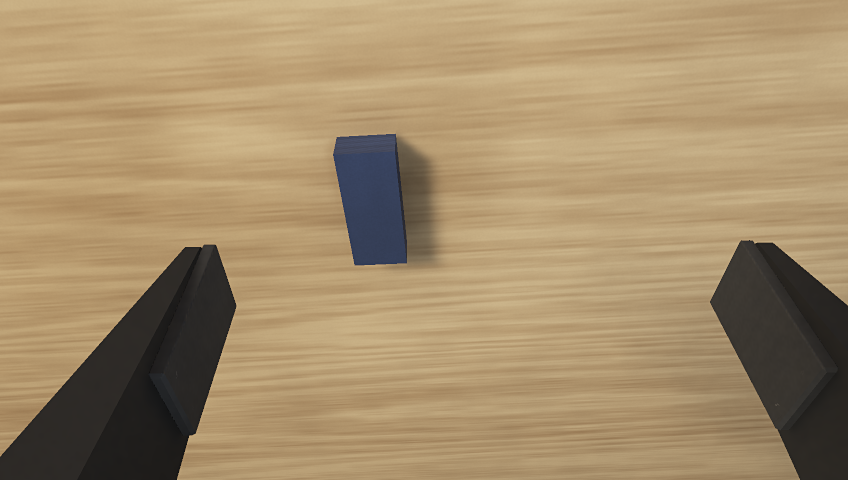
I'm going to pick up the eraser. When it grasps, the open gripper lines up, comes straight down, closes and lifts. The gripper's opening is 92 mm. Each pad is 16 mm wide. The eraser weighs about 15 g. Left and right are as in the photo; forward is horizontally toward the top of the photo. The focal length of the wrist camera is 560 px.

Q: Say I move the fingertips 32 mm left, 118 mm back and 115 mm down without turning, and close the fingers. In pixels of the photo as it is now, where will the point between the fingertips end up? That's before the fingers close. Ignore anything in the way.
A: [374, 278]

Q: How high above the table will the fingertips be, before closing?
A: 8 mm

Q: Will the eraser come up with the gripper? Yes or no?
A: No

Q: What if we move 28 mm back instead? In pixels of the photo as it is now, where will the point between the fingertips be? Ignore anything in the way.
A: [467, 365]

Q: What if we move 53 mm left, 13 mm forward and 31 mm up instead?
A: [92, 376]

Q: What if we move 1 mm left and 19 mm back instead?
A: [467, 338]

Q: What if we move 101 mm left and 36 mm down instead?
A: [30, 165]
